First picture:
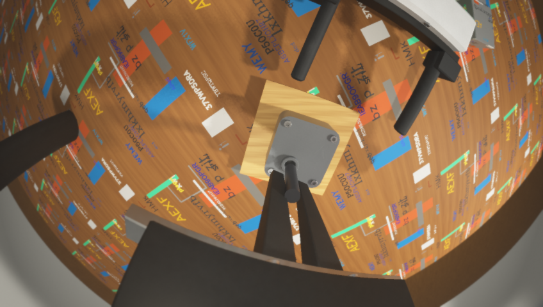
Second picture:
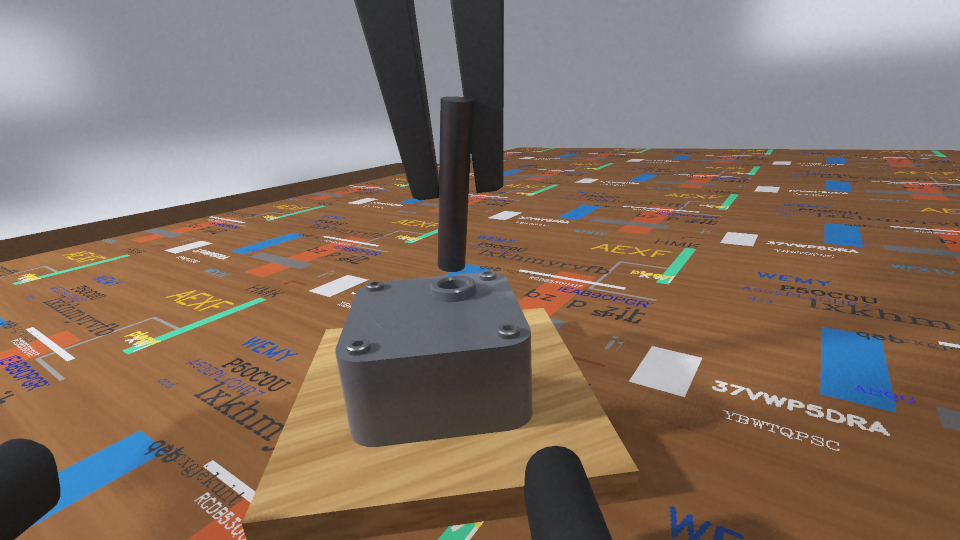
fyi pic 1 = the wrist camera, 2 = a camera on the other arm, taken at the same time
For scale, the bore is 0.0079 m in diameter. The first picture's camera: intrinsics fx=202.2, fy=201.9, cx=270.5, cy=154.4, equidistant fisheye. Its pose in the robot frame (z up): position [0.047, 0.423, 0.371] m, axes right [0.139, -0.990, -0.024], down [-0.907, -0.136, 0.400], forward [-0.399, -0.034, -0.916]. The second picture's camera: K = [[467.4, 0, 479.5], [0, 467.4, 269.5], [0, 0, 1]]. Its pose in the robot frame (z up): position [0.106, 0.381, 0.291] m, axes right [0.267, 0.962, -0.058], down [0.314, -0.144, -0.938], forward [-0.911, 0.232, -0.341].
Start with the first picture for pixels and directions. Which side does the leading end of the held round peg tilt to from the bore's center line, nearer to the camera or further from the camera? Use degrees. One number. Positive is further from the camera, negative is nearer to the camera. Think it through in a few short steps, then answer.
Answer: Leading end at [290, 169]
30 mm back along its center line: [291, 185]
If it were straight, that would be at [293, 194]
The difference has a component of 8.5 px nearer to the camera
At about 1.51 px/mm, that's 8.5 / 1.51 = 5.6 mm
Its rear end leans asin(5.6 / 30) = 11° that way, so its leading end points further from the camera
=> 11
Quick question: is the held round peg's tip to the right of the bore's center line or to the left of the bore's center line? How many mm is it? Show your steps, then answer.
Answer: Leading end at [290, 169], bore at [289, 165]
Gap along the axis ≈ 5.2 mm
Pushed straight in, it lands at [289, 165]
Its miss has a component of 0.0 px to the right
Scale that way ≈ 1.41 px/mm
Offset = 0.0 / 1.41 = 0.0 mm
=> 0.0 mm
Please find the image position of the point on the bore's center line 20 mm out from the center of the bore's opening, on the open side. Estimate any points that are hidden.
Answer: [291, 180]
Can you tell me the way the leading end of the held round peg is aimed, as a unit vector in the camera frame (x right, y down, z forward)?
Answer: [0.07, -0.22, 0.97]
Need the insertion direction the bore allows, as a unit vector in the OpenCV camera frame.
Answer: [0.02, -0.40, 0.92]
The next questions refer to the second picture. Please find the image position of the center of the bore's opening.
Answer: [452, 282]
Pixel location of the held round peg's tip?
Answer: [451, 265]
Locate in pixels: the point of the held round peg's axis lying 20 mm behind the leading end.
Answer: [453, 197]
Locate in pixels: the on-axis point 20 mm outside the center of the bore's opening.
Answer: [447, 213]
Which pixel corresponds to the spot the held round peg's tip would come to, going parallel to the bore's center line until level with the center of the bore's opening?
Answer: [452, 282]
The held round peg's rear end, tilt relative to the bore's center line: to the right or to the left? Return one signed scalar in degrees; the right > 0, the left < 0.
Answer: 6
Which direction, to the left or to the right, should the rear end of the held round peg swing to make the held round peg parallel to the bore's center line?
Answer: left
